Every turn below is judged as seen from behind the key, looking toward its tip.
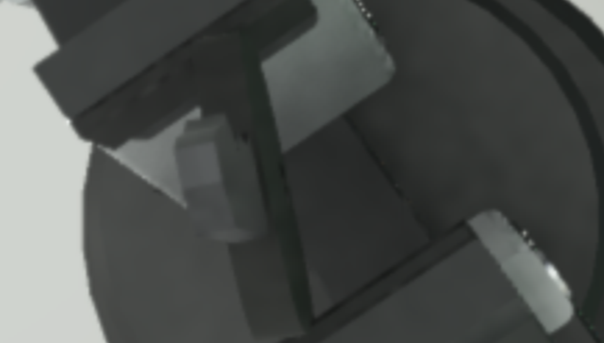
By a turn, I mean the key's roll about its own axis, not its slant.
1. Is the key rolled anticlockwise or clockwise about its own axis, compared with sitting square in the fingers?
anticlockwise

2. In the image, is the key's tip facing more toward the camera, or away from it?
toward

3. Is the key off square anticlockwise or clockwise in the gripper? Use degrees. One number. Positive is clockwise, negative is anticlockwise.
-23
